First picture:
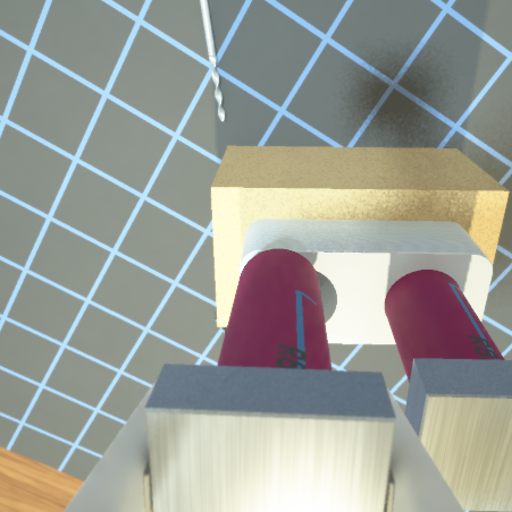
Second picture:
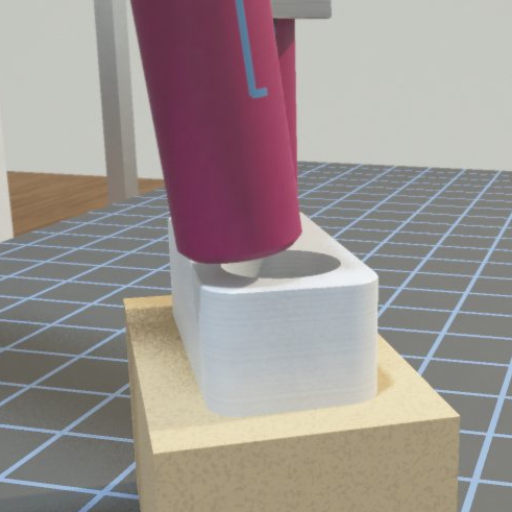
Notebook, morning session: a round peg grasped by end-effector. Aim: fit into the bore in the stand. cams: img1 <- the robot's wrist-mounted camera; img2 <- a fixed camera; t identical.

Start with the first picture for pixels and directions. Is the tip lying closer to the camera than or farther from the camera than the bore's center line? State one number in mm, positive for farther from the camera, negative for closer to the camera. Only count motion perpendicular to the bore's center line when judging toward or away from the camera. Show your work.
The first picture: tip at [279, 284], bore at [299, 301]
The second picture: tip at [241, 247], bore at [281, 263]
Let g be the gap along the axis, d the offset away from the first picture's camera, and s the offset to the right in the first picture
s ≈ -7.4 mm
In the first picture it looks -6.4 mm out along the axis: 0.54 g + 0.84 d + 0.03 s = -6.4
In the second picture it looks 3.9 mm out along the axis: 0.97 g + 0.06 d + 0.23 s = 3.9
Solving: g = 6.5 mm, d = -11.5 mm
=> -11.5

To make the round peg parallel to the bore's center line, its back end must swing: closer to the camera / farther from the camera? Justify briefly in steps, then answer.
Tip at [279, 284]
50 mm back along its center line: [275, 357]
If it were straight, that would be at [277, 376]
The difference has a component of 18.4 px closer to the camera
At about 2.9 px/mm, that's 18.4 / 2.9 = 6.3 mm
Its back end leans asin(6.3 / 50) = 7° that way, so its tip points farther from the camera
=> Farther
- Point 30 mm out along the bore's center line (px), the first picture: [301, 349]
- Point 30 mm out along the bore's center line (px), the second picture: [278, 141]
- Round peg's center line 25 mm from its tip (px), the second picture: [224, 141]
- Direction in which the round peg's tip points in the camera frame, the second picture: [0.10, 0.94, 0.34]
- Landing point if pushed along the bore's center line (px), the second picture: [242, 274]
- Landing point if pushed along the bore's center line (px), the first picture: [279, 275]
